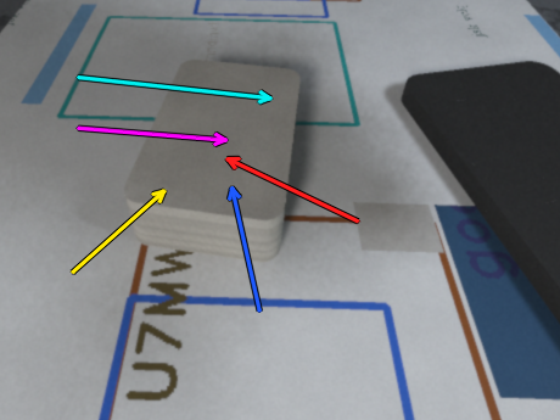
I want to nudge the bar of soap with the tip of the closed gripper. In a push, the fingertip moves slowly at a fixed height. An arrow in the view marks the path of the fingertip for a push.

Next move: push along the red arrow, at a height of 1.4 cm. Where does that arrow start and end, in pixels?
From (357, 221) to (228, 159)

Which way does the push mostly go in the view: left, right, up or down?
left

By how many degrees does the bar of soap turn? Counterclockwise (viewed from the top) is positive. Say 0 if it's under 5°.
-11
